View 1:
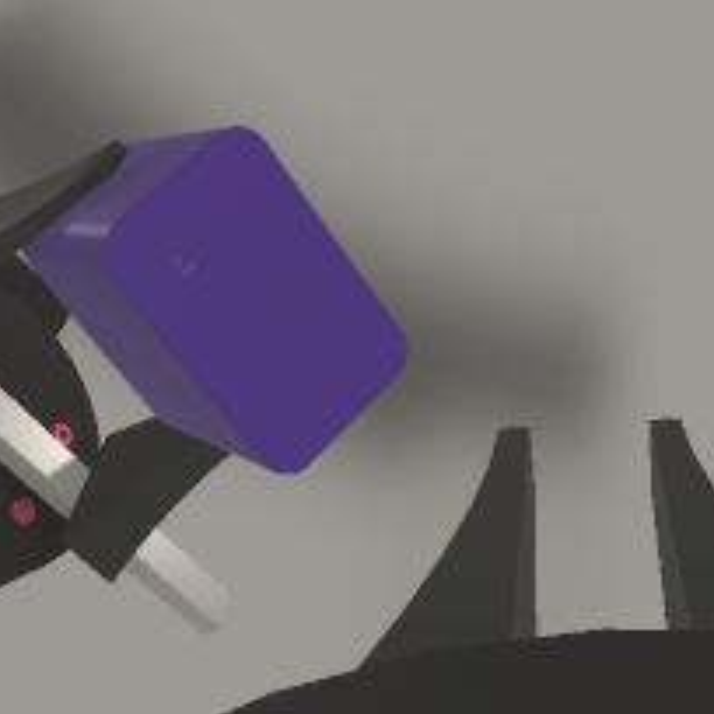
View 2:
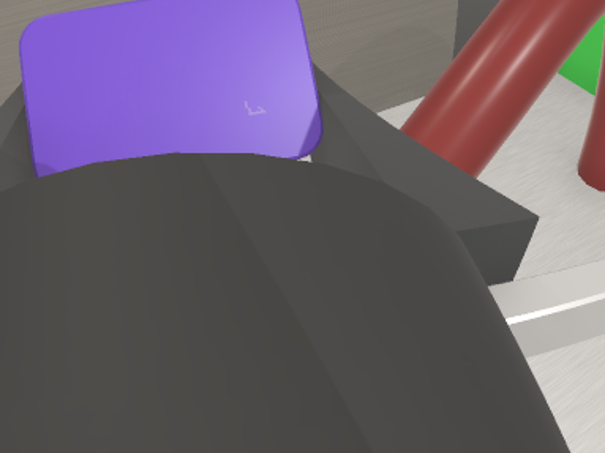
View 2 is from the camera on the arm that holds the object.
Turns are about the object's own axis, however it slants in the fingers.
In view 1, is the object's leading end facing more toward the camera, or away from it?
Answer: Toward

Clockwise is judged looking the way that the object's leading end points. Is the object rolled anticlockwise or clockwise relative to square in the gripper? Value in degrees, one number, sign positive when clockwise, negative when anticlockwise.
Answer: -5.7

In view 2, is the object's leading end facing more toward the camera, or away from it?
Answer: Away

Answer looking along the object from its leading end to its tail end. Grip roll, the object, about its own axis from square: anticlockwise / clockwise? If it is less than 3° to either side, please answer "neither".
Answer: Clockwise
